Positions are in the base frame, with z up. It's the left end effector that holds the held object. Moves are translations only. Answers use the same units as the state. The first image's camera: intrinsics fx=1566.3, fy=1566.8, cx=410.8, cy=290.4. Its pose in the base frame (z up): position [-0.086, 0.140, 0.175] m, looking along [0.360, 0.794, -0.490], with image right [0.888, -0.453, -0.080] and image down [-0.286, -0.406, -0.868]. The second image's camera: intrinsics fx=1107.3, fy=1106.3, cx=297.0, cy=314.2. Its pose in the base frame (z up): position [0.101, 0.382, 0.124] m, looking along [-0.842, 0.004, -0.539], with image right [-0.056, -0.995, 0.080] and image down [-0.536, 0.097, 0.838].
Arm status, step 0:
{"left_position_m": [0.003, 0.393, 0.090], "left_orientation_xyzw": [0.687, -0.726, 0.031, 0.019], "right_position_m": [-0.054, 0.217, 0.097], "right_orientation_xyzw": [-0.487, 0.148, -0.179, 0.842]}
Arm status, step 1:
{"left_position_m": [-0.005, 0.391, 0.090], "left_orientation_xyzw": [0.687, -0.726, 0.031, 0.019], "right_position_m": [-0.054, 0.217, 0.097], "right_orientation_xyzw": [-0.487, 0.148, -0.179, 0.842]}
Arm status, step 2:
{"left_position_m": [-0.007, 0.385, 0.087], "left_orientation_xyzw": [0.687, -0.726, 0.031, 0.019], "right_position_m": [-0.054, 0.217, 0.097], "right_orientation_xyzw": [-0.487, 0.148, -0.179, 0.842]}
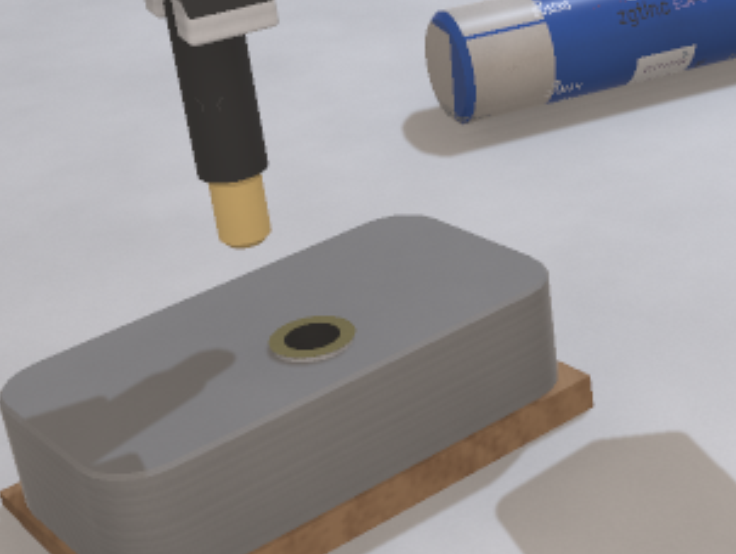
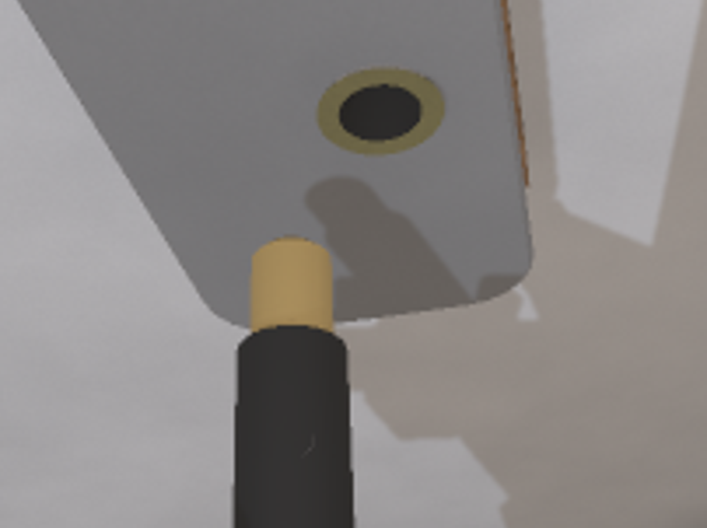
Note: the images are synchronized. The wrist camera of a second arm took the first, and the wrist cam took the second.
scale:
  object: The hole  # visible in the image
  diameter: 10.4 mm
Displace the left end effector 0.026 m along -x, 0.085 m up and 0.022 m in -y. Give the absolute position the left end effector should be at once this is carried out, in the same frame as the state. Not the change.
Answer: [-0.033, 0.363, 0.172]

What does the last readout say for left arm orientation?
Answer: [0.687, -0.726, 0.031, 0.019]

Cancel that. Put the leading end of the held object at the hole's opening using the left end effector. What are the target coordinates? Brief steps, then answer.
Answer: Now at [-0.007, 0.385, 0.087]
Move by [0.006, -0.013, -0.016]
x: -0.007 + 0.006 = -0.001
y: 0.385 - 0.013 = 0.372
z: 0.087 - 0.016 = 0.071
Answer: [-0.001, 0.372, 0.071]
